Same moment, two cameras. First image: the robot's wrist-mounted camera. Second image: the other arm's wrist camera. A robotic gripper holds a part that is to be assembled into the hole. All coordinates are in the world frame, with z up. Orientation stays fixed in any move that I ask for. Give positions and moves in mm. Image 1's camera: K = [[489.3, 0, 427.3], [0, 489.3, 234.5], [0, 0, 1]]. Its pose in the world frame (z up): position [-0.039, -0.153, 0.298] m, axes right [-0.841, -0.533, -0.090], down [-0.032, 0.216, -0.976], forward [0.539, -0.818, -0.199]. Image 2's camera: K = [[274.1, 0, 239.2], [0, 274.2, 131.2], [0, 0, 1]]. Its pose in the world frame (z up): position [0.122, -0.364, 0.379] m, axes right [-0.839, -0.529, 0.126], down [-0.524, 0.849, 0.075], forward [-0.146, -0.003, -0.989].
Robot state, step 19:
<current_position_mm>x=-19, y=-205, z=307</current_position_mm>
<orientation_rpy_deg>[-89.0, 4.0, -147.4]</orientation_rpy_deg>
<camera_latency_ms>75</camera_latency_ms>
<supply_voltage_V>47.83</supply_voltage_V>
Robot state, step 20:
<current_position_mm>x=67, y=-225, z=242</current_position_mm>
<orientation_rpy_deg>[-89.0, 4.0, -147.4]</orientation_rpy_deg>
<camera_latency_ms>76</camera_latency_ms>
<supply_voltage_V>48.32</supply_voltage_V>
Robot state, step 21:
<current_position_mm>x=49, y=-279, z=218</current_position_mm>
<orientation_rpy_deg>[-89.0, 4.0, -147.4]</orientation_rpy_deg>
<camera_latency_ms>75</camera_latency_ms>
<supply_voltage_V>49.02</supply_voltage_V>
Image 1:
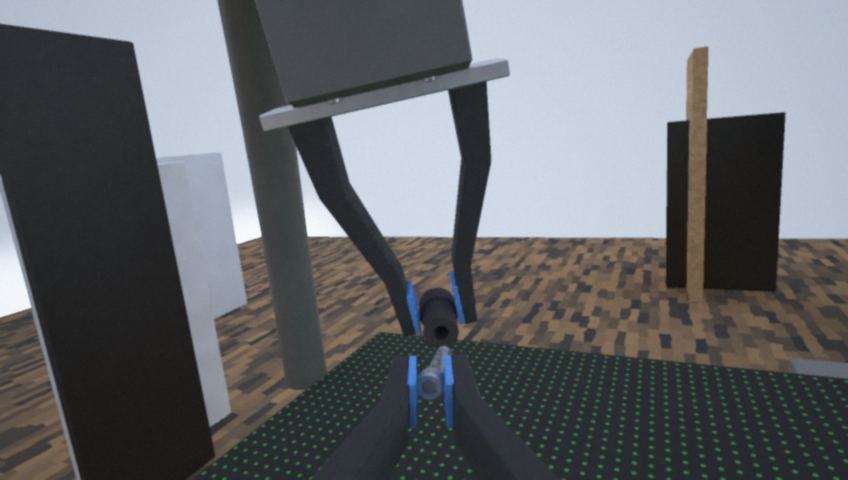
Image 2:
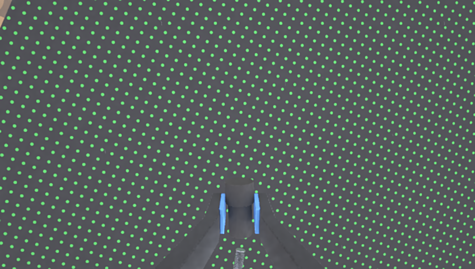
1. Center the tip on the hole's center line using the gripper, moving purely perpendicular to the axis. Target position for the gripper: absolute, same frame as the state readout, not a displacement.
x=49, y=-279, z=221

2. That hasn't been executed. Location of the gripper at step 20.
x=67, y=-225, z=242
